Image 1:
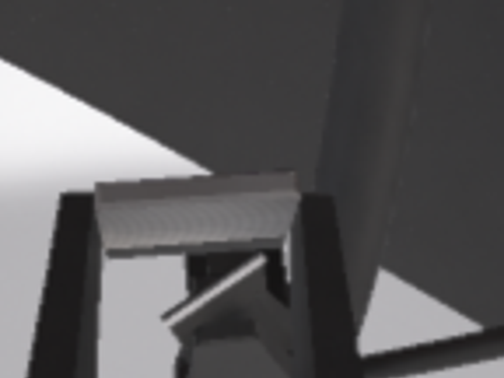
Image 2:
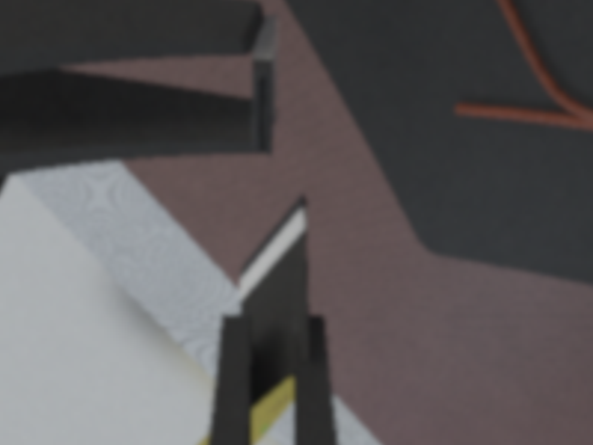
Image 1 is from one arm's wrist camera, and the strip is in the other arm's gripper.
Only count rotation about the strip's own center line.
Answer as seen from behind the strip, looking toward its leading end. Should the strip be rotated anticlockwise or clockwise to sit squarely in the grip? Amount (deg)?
Anticlockwise, 28.6°
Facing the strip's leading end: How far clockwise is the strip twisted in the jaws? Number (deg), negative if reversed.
-28.6
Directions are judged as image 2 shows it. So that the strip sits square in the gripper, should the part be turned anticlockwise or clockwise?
Anticlockwise
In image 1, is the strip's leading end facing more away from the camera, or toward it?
Toward
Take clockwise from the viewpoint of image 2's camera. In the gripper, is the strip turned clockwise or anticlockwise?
Clockwise
